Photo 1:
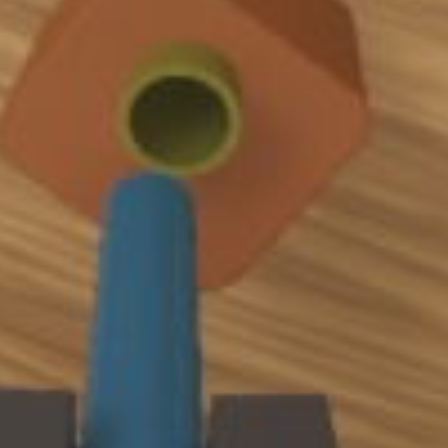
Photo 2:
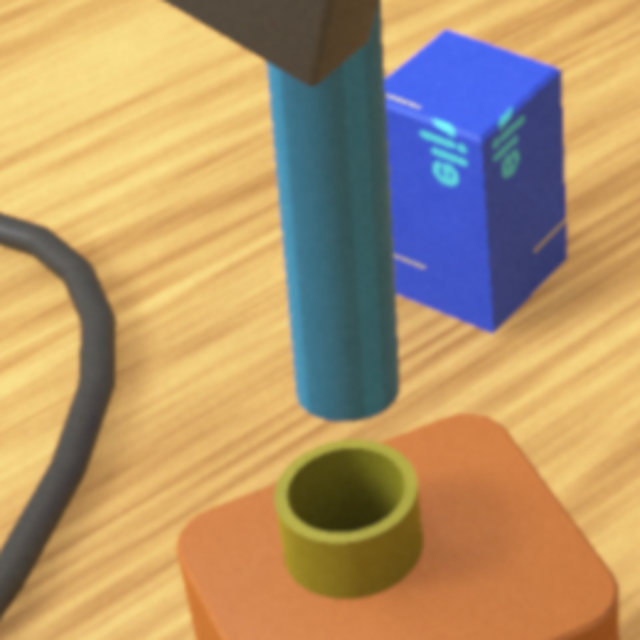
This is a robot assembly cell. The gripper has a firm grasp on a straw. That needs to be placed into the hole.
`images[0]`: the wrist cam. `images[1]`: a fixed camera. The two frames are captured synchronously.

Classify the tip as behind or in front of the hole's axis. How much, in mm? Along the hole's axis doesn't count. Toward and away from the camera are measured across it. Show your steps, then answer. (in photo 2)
Photo 2: tip at (348, 388), hole at (346, 489)
Photo 1: tip at (148, 211), hole at (179, 121)
Let g be the gap along the axis, d the offset away from photo 2's camera, and s the offset to the right in photo 2
s ≈ 1.5 mm
In photo 2 it looks 9.5 mm out along the axis: 0.7 g + 0.72 d = 9.5
In photo 1 it looks 10.2 mm out along the axis: 0.4 g - 0.63 d + 0.67 s = 10.2
Solving: g = 17.3 mm, d = -3.6 mm
Answer: 3.6 mm in front
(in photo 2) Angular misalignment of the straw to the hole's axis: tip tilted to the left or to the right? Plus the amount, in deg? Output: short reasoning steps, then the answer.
Tip at (348, 388)
30 mm back along its center line: (329, 124)
If it were straight, that would be at (316, 136)
The difference has a component of 15.6 px to the right
At about 11.74 px/mm, that's 15.6 / 11.74 = 1.3 mm
Its rear end leans asin(1.3 / 30) = 2° that way, so its tip points to the left
Answer: 2° left
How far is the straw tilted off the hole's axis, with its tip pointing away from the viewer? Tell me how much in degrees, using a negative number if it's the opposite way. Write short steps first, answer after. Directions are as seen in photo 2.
If it were straight, the straw would be seen about 47° from end-on
It's seen about 50° from end-on
Its rear end leans 50 - 47 = 3° away from the viewer, so its tip points toward the viewer
Answer: -3
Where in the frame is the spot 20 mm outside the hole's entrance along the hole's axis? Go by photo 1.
(166, 196)
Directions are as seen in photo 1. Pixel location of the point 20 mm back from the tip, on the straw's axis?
(146, 306)
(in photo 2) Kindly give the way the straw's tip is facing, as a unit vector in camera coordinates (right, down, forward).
[-0.05, 0.81, 0.59]
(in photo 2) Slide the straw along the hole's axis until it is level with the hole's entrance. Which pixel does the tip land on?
(364, 512)
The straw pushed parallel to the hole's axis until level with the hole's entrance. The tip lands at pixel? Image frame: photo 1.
(161, 146)
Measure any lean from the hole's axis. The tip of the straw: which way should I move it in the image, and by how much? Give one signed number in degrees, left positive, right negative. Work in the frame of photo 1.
-4°
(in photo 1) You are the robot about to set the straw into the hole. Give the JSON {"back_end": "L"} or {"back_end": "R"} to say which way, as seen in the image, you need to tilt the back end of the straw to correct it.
{"back_end": "L"}
